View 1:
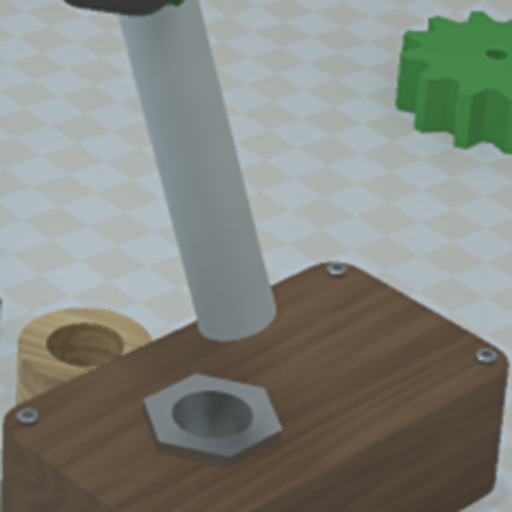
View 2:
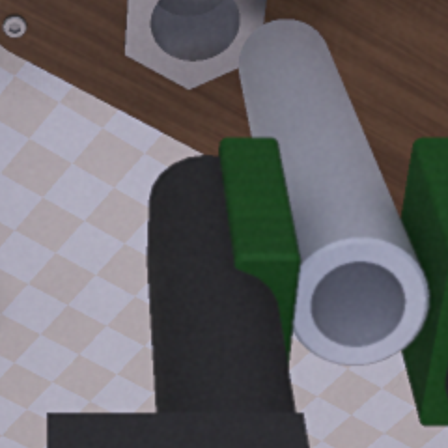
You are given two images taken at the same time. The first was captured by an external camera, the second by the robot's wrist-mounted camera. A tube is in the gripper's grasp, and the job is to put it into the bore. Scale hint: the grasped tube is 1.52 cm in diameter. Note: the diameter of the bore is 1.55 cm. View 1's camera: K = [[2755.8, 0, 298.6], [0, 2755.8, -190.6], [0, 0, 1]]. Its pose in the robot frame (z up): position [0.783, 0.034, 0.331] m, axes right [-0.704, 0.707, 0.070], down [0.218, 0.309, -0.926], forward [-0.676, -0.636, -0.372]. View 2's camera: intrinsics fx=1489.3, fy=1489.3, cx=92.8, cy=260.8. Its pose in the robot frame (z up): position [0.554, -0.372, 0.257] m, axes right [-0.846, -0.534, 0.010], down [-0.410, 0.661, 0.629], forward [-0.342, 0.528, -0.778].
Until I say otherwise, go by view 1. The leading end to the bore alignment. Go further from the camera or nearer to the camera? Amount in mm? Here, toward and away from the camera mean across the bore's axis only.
Nearer, 13.6 mm
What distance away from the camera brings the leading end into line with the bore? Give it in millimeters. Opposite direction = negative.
-13.6
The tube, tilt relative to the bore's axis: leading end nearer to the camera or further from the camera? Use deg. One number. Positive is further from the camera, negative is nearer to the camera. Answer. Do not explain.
-0.7
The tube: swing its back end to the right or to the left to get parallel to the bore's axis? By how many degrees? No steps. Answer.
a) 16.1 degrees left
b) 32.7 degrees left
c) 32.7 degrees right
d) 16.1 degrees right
d
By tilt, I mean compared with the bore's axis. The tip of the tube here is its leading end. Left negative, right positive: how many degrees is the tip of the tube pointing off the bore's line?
16.1°
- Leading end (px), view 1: (237, 318)
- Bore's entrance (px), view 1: (212, 414)
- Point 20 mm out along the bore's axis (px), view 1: (218, 323)
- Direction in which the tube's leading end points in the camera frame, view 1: [0.21, 0.91, 0.35]
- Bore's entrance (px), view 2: (195, 22)
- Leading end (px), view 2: (284, 64)
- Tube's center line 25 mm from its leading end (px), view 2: (297, 108)
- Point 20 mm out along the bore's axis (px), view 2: (203, 84)
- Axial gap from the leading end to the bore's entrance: 12.8 mm
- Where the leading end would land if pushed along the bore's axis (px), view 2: (276, 25)
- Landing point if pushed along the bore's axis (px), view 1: (233, 375)
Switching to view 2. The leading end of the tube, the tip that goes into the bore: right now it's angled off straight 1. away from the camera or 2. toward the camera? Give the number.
1
